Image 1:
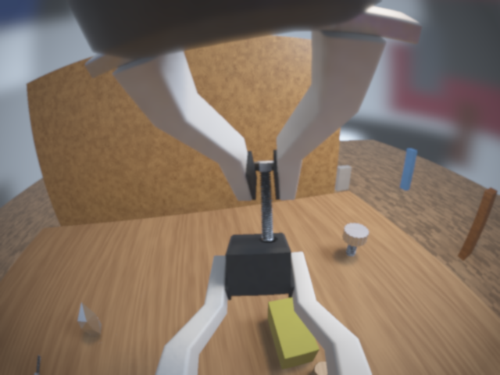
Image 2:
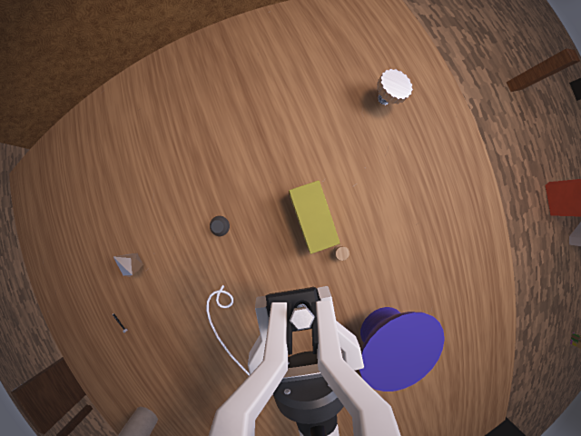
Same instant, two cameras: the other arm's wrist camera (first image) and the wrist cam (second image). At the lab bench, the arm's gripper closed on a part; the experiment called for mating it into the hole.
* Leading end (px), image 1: [267, 239]
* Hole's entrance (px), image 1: [268, 239]
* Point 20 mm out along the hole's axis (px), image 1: [267, 200]
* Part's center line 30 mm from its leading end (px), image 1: [265, 179]
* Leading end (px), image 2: [301, 308]
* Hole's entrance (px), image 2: [302, 308]
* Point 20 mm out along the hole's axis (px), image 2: [302, 313]
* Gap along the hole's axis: 0.2 mm
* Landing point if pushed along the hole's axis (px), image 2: [301, 308]
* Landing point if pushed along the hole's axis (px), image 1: [267, 239]
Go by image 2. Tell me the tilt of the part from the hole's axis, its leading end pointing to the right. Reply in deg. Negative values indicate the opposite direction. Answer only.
0
